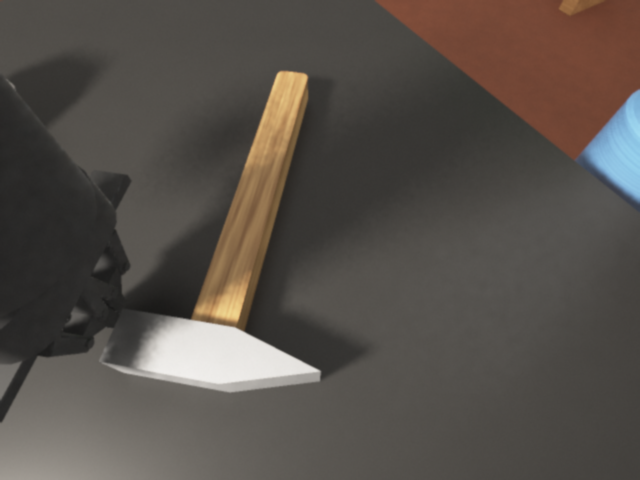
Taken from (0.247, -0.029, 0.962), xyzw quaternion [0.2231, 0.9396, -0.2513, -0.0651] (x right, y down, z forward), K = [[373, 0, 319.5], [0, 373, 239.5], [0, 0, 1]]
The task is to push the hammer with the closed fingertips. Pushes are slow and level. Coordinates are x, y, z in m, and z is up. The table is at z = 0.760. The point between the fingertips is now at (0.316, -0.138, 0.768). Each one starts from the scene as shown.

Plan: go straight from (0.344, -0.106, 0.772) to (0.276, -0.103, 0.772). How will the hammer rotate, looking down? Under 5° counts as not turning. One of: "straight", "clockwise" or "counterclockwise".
straight

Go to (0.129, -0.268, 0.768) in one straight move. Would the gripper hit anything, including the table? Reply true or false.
true

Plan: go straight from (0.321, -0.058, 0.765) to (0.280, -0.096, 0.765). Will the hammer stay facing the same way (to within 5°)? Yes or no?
Yes
